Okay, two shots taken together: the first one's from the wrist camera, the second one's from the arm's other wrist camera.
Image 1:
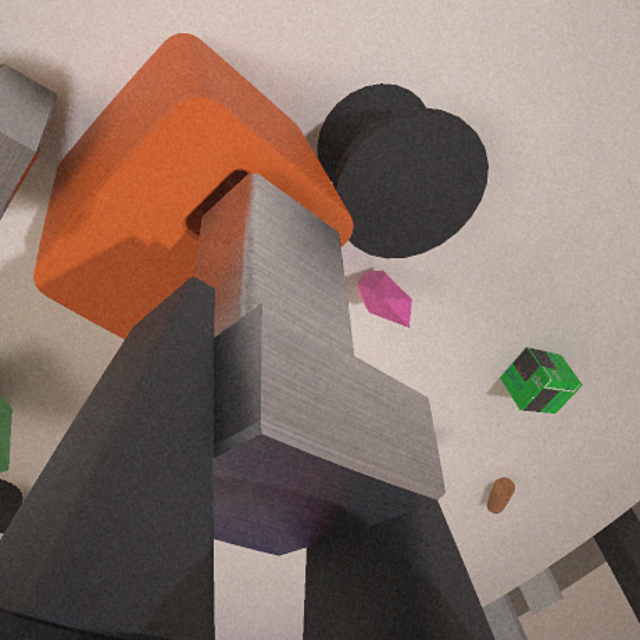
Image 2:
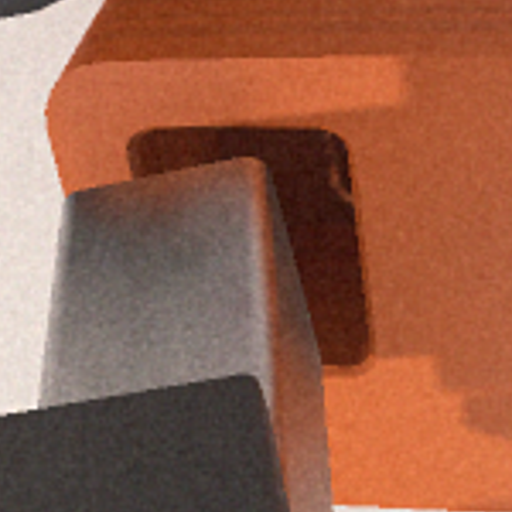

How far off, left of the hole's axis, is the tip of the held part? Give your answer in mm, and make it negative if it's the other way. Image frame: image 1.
-4
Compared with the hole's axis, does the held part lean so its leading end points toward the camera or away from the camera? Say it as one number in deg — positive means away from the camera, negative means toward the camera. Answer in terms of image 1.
-4
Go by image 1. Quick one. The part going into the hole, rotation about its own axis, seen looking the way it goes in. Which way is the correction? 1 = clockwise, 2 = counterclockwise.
1
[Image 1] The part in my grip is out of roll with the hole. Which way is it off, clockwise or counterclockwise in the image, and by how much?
Counterclockwise, by 4°.
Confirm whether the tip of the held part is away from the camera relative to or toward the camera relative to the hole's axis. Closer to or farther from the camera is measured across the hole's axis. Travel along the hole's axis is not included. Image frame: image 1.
Toward
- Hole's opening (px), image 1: x=253, y=229
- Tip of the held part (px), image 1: x=271, y=228
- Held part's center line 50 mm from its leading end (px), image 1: x=272, y=430
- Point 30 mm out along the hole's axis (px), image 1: x=280, y=317
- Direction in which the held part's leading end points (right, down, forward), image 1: [0.00, -0.65, 0.76]
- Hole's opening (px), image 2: x=256, y=258
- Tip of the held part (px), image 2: x=197, y=290
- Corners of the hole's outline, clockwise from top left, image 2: x=130, y=134, x=343, y=133, x=371, y=372, x=182, y=365
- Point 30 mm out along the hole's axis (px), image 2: x=178, y=499
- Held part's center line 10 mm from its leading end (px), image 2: x=197, y=367
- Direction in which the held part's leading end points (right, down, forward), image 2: [0.00, -0.65, 0.76]
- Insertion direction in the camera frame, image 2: [0.23, -0.63, 0.75]
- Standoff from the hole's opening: 5 mm
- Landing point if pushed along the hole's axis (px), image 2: x=209, y=257
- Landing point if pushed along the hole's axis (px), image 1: x=267, y=216
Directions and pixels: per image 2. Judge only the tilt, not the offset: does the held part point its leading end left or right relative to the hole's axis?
Left
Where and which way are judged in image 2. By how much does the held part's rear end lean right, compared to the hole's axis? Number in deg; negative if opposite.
13
